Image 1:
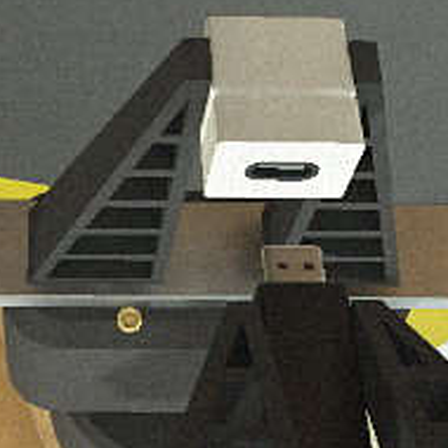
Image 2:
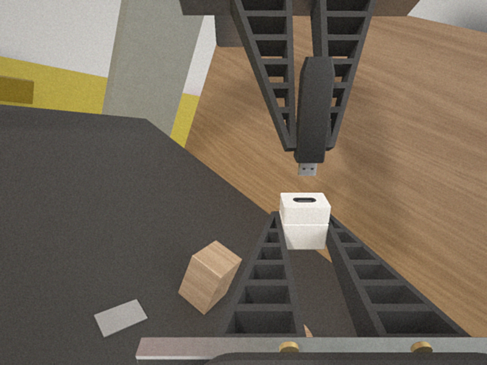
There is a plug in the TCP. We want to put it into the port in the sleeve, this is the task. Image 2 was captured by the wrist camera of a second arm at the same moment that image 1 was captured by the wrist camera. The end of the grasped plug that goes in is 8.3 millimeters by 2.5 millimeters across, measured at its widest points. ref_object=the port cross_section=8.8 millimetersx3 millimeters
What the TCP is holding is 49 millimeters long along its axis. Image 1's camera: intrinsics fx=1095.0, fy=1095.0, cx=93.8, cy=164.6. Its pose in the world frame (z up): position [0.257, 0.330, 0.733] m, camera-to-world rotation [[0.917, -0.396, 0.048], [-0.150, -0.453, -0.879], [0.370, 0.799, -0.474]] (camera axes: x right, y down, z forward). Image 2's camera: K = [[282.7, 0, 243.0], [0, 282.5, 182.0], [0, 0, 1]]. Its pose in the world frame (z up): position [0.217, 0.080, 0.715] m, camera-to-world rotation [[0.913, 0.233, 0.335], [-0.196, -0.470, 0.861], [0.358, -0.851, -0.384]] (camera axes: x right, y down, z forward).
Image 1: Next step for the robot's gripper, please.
It's lined up and straight, so slide it straight in.

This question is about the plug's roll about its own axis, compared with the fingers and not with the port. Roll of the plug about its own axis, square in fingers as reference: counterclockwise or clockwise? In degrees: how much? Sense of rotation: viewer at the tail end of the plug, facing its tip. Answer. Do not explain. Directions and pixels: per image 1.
Clockwise, 2.5°
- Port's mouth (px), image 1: [282, 171]
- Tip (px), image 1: [291, 248]
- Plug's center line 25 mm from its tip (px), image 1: [313, 422]
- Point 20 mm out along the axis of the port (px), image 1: [297, 296]
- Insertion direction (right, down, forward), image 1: [-0.01, -0.85, 0.53]
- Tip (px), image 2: [306, 174]
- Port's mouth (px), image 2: [304, 199]
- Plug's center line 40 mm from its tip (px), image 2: [316, 81]
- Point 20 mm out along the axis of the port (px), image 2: [308, 159]
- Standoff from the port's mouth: 12.7 mm
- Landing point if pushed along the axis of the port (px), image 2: [304, 199]
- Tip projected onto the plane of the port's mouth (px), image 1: [281, 171]
